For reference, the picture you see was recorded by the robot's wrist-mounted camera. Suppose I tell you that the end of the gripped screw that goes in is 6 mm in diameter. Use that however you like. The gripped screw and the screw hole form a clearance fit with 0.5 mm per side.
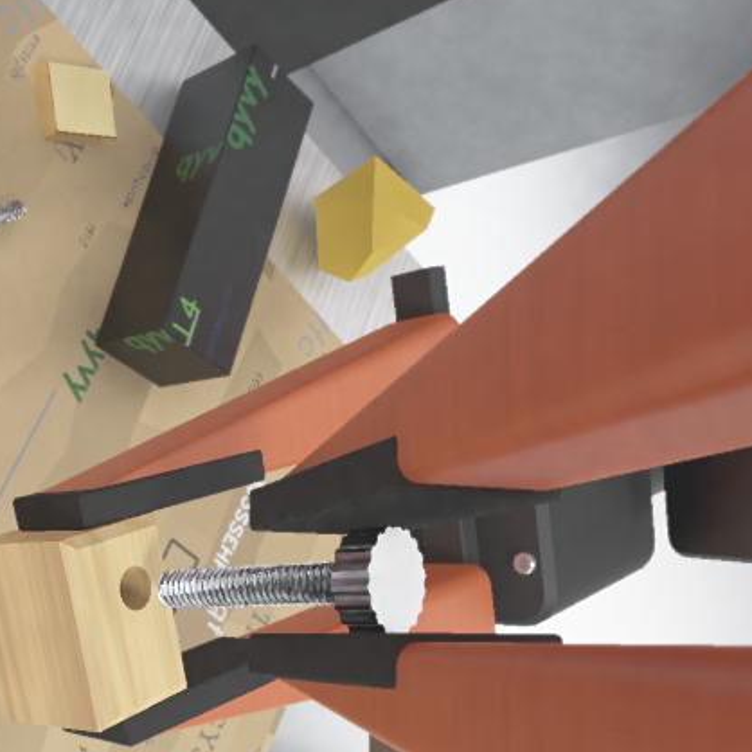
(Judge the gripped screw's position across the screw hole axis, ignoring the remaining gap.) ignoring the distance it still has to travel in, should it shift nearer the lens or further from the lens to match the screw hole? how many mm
nearer the lens, 1.8 mm
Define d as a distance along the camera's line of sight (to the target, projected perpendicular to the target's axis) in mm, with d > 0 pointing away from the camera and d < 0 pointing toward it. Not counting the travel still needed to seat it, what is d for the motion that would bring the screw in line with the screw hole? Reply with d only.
-1.8
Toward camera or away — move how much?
1.8 mm toward the camera.
